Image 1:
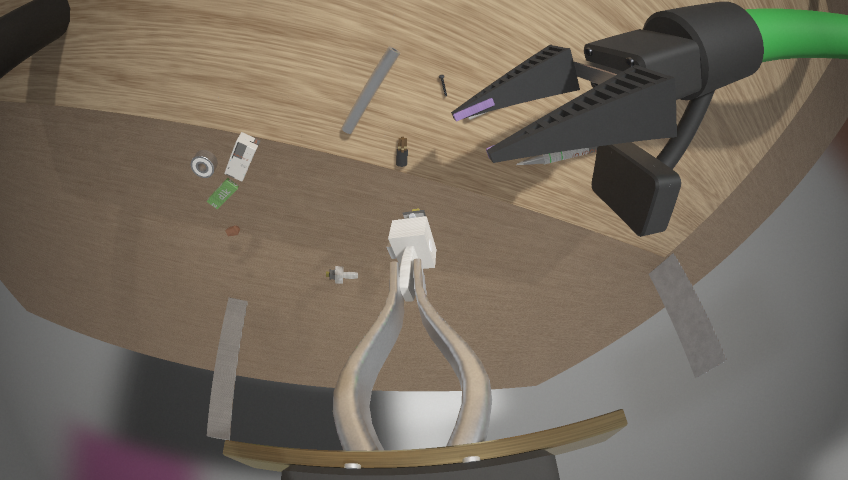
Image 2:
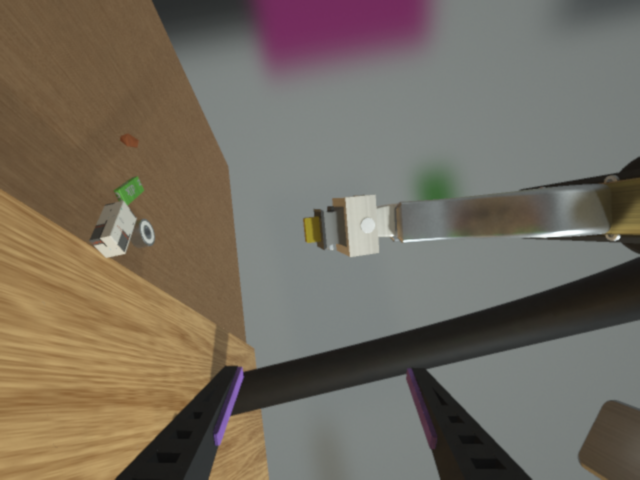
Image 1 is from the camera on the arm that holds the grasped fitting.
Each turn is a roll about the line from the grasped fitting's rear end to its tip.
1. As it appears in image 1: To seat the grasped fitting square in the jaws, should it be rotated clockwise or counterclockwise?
Clockwise

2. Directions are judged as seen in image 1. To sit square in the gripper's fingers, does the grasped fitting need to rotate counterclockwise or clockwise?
Clockwise

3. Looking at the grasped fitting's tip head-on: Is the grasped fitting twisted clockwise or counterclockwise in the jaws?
Clockwise
